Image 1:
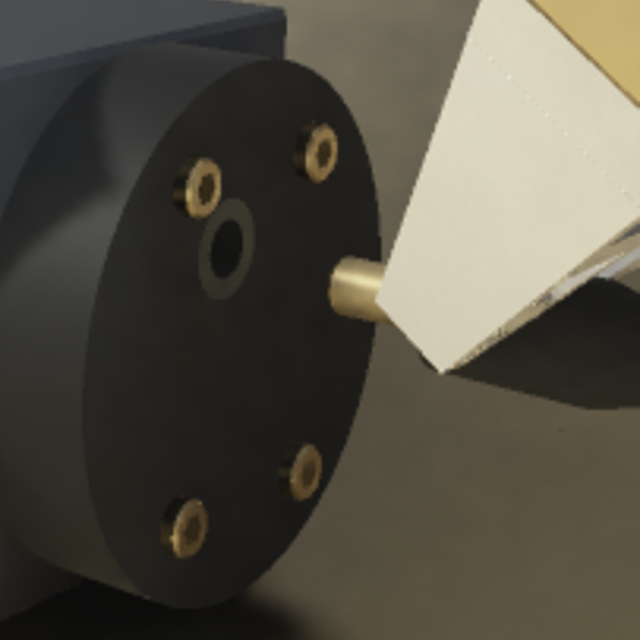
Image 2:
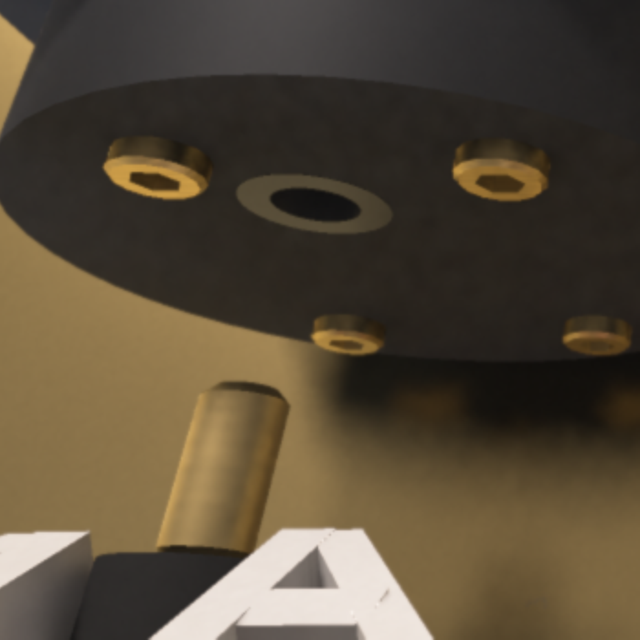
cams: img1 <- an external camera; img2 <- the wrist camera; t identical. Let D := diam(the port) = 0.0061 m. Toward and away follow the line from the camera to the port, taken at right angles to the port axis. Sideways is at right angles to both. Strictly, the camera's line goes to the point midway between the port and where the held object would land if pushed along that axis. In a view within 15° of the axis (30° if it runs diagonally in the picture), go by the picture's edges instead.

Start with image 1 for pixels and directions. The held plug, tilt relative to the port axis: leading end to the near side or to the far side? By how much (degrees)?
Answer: Far side, 1 degree
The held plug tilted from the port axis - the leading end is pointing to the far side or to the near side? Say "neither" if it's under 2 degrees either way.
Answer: neither
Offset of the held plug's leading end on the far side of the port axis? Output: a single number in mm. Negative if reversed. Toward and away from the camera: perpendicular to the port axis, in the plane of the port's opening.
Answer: -1.5
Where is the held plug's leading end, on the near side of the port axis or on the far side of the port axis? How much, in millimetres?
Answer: Near side, 1.5 mm
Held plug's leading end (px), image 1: (337, 283)
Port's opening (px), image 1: (226, 249)
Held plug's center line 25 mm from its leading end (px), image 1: (597, 343)
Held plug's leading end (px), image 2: (248, 388)
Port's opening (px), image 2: (316, 204)
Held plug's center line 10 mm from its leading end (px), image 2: (205, 549)
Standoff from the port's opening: 13.0 mm
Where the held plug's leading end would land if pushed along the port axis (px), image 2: (294, 206)
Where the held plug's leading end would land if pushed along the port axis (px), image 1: (216, 256)
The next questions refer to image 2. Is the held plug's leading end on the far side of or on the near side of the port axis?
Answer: Far side
